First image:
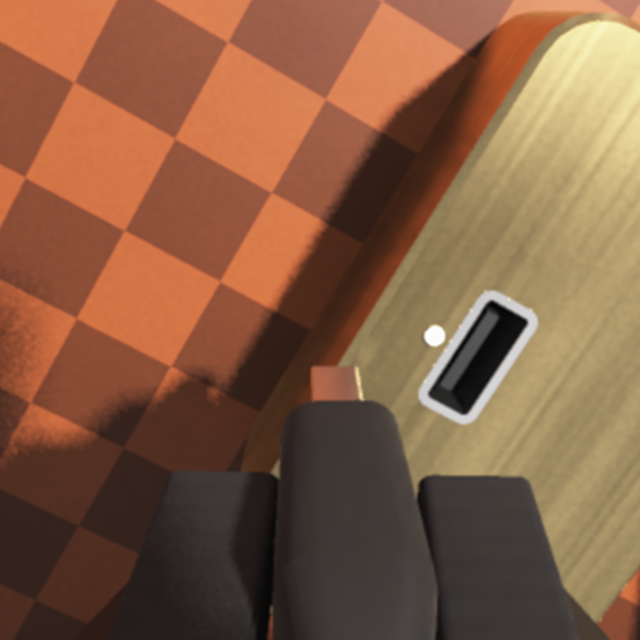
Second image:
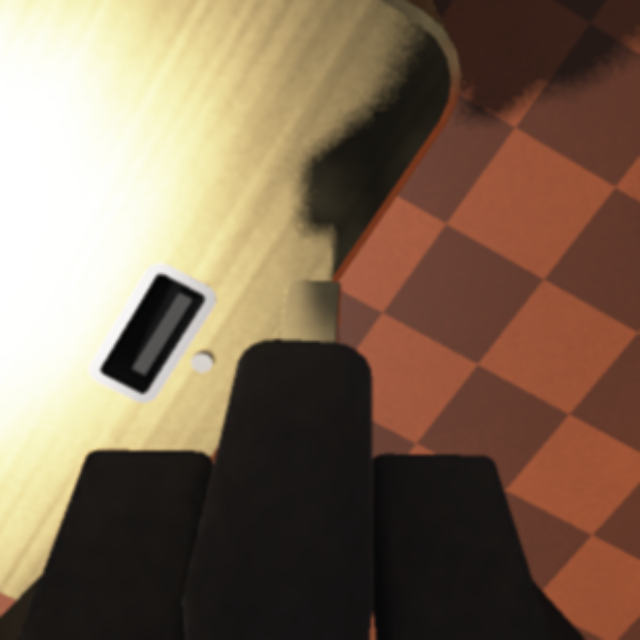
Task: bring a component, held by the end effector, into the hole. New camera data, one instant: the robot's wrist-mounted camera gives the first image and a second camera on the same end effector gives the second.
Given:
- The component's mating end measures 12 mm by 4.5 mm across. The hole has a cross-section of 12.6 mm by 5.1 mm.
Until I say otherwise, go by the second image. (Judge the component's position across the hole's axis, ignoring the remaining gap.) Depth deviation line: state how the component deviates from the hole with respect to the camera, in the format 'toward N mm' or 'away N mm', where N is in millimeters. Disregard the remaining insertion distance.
toward 6.6 mm
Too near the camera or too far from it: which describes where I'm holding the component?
Too near the camera.
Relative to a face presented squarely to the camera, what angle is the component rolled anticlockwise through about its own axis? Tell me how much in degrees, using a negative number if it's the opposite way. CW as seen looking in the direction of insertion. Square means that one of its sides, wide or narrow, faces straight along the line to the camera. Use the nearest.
4
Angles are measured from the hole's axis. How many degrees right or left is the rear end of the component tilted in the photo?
2° left.
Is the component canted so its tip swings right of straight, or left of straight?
Right
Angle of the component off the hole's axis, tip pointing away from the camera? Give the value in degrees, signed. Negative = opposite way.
-2
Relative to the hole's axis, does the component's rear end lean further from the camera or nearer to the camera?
Further
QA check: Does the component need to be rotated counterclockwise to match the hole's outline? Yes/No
No
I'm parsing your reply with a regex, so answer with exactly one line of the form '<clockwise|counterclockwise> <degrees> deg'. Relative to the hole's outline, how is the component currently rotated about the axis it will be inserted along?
counterclockwise 29 deg
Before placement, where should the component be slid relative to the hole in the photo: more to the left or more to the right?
It should be slid more to the left.
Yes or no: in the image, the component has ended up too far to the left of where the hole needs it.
No
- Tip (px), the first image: (333, 423)
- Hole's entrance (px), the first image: (477, 358)
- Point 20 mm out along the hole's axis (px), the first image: (520, 460)
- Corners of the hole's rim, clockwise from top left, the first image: (489, 297), (530, 320), (466, 417), (425, 395)
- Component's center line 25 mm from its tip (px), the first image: (347, 594)
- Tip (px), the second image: (312, 340)
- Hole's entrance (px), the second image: (151, 334)
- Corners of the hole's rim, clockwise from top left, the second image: (158, 270), (208, 296), (145, 395), (97, 371)
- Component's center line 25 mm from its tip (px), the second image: (287, 575)
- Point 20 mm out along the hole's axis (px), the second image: (100, 481)
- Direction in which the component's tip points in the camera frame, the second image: [0.06, -0.37, 0.93]
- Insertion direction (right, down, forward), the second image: [0.03, -0.35, 0.94]
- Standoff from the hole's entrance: 6.4 mm
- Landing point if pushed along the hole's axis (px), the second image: (314, 302)
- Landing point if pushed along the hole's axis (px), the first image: (333, 393)
